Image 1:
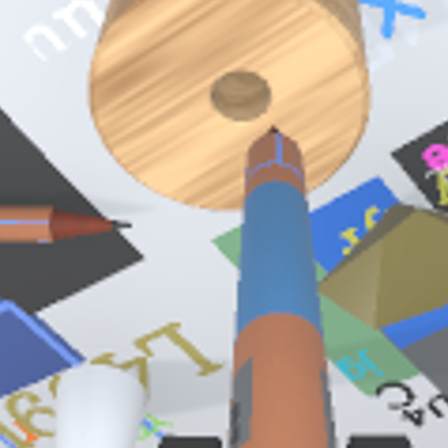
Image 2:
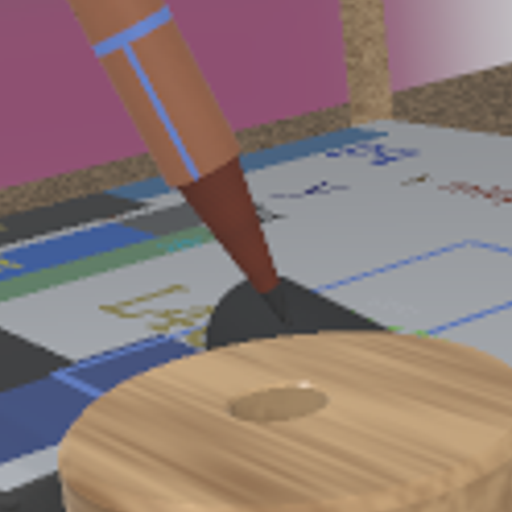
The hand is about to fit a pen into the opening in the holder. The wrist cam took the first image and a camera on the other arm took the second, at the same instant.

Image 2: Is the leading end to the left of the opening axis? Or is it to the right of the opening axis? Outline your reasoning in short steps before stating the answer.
Leading end at (289, 325), opening at (278, 401)
Gap along the axis ≈ 5.7 mm
Pushed straight in, it lands at (295, 381)
Its miss has a component of 19.9 px to the right
Scale that way ≈ 10.51 px/mm
Offset = 19.9 / 10.51 = 1.9 mm
Final answer: Right
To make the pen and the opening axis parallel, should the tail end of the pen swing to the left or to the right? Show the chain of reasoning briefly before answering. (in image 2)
Leading end at (289, 325)
30 mm back along its center line: (139, 44)
If it were straight, that would be at (252, 9)
The difference has a component of 117.6 px to the left
At about 11.1 px/mm, that's 117.6 / 11.1 = 10.6 mm
Its tail end leans asin(10.6 / 30) = 21° that way, so its leading end points to the right
Final answer: Right
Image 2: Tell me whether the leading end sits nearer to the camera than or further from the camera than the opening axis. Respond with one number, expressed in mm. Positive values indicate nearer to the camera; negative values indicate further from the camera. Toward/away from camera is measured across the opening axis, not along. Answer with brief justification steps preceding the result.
Image 2: leading end at (289, 325), opening at (278, 401)
Image 1: leading end at (273, 128), opening at (241, 97)
Let g be the gap along the axis, d the offset away from image 2's camera, and s the offset to the right in image 2
s ≈ 1.9 mm
In image 2 it looks 7.0 mm out along the axis: 0.93 g + 0.36 d = 7.0
In image 1 it looks 5.1 mm across the axis (right is positive): 1.0 d + 0.09 s = 5.1
Solving: g = 5.6 mm, d = 4.9 mm
Final answer: -4.9
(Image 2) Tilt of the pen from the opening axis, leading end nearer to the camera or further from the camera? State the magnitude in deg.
1° nearer
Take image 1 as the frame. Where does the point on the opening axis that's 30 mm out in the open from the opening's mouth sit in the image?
(234, 223)
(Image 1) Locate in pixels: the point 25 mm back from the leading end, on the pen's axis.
(274, 177)
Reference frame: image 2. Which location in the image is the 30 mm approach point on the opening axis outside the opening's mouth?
(240, 83)
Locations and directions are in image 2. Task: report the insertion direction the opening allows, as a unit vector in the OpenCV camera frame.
[0.12, 0.94, 0.31]
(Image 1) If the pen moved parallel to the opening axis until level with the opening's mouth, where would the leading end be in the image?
(273, 107)
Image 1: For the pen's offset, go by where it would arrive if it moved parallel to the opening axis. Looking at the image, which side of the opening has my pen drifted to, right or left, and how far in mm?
Right, 5.1 mm
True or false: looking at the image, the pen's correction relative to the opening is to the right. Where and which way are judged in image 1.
False
